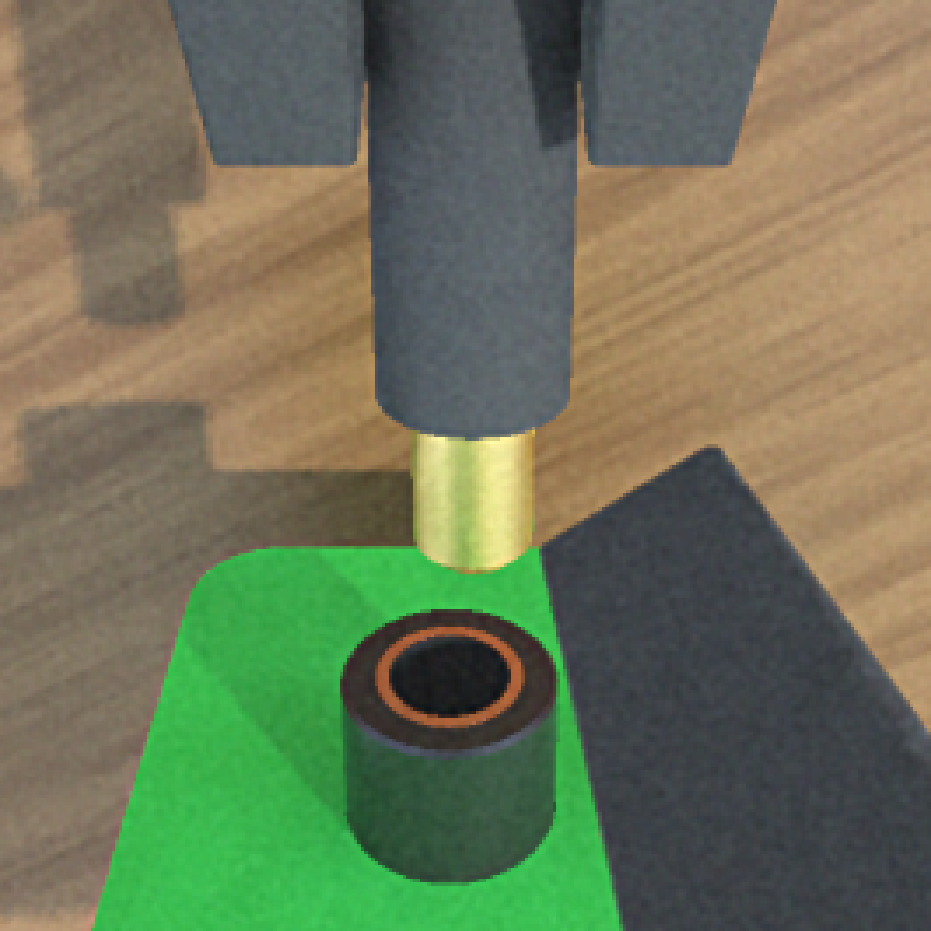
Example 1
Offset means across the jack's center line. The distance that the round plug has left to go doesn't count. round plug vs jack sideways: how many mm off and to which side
1.9 mm, right
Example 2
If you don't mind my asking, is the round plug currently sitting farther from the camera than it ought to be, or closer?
farther
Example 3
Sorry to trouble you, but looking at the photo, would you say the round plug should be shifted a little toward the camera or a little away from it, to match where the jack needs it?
toward
